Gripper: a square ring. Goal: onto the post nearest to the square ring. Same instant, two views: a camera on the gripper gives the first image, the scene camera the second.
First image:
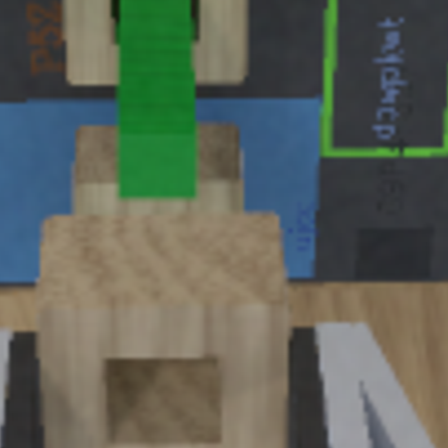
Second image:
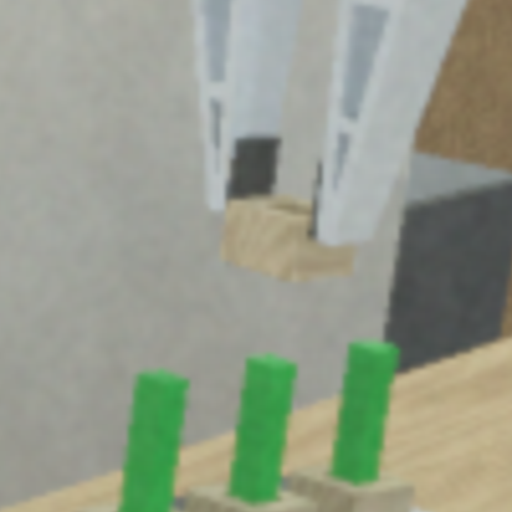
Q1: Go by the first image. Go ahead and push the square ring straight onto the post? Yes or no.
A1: Yes. It's lined up and straight, so guide it straight on.
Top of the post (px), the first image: (157, 166)
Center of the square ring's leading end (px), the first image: (162, 304)
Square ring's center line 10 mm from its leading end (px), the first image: (164, 380)
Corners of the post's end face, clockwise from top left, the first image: (116, 134), (196, 133), (196, 198), (118, 199)
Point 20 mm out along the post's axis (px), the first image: (158, 297)
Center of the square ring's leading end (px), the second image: (285, 267)
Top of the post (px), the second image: (272, 360)
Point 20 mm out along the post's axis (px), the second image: (285, 269)
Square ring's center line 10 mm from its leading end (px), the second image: (292, 221)
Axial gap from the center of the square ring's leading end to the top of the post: 20.5 mm
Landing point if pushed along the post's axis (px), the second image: (272, 360)
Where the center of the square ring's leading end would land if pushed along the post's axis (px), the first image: (160, 170)
